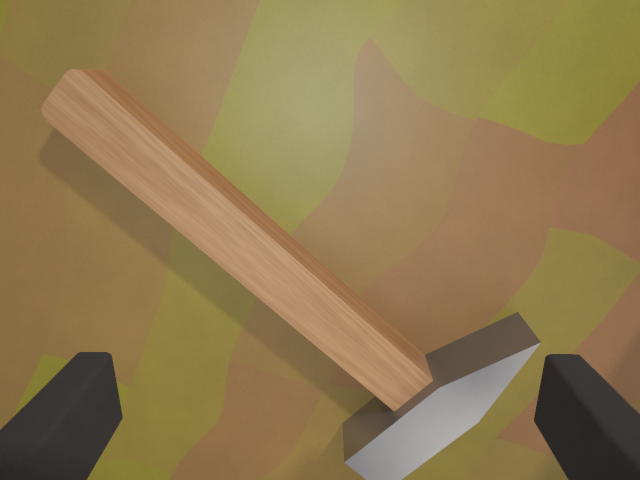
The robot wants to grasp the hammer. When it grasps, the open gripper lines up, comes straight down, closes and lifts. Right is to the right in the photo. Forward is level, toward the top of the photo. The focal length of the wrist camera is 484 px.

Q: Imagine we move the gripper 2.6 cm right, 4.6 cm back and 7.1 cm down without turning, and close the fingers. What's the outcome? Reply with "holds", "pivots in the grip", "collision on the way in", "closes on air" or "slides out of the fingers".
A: holds

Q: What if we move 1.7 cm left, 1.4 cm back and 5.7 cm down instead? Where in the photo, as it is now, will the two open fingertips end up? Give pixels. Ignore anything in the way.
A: (142, 312) and (407, 313)

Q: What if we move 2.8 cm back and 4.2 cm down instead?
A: (185, 378) and (466, 380)

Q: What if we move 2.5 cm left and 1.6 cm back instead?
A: (11, 446) and (408, 449)

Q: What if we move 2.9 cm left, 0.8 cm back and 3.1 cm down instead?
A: (62, 341) and (379, 342)

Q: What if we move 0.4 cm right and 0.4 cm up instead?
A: (128, 400) and (566, 402)
